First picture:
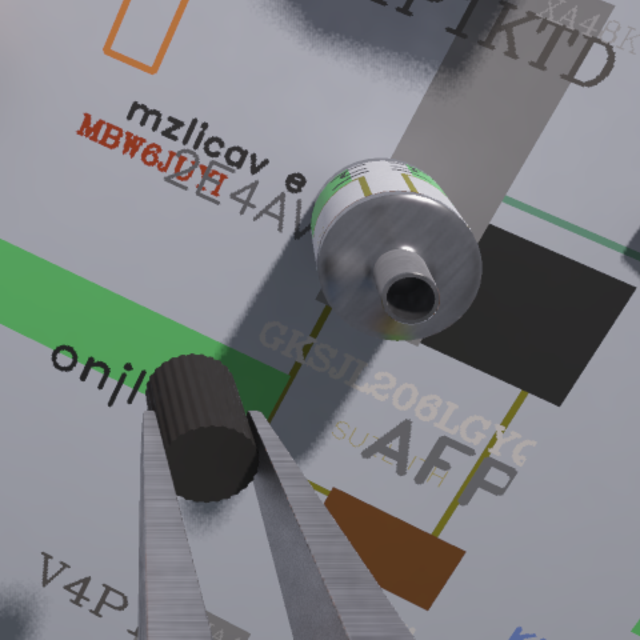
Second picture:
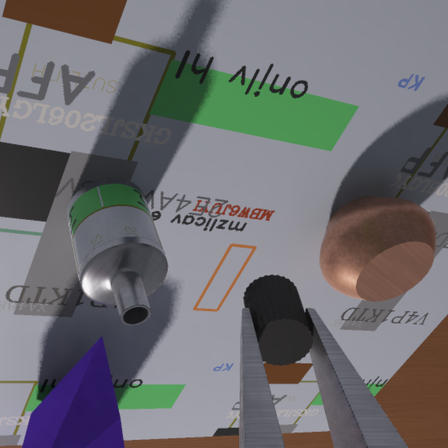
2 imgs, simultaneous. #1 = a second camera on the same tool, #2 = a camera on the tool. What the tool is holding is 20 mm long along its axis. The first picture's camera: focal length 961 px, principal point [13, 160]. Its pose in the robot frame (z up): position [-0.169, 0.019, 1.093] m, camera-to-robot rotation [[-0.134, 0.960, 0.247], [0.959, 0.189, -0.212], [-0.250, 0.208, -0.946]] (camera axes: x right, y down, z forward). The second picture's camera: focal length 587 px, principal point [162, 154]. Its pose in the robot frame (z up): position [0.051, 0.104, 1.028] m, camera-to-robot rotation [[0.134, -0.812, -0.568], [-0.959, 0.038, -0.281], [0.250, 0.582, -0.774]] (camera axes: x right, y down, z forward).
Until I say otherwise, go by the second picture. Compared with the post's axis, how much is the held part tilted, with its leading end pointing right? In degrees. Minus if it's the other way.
+10.3
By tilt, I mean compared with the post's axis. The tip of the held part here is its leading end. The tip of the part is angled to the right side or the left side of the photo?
It is angled to the right side.
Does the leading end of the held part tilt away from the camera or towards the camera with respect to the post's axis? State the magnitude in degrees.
Away, 15.9°
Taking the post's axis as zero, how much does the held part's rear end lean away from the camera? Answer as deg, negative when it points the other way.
-15.9
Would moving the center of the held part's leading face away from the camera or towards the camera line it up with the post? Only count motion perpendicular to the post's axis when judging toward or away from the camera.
Away
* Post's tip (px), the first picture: [410, 298]
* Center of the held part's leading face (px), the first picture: [190, 390]
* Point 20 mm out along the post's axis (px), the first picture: [426, 338]
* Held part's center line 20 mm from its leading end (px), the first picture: [209, 464]
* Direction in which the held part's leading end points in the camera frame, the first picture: [0.00, -0.42, 0.91]
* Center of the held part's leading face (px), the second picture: [270, 297]
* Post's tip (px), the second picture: [135, 315]
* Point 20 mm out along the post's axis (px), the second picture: [149, 366]
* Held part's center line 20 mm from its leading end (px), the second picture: [282, 342]
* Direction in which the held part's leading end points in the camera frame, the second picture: [0.00, -0.42, 0.91]
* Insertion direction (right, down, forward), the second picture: [-0.25, -0.58, 0.77]
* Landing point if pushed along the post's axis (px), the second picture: [251, 259]
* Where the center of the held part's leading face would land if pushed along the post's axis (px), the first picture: [195, 356]
